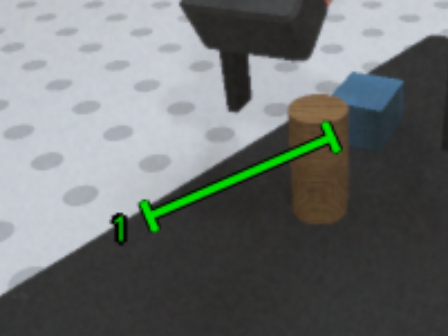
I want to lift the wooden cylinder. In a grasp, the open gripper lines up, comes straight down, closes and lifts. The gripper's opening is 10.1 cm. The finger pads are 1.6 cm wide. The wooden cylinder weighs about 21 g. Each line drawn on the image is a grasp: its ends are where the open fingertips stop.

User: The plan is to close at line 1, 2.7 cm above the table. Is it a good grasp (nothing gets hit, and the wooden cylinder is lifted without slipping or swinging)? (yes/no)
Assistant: no
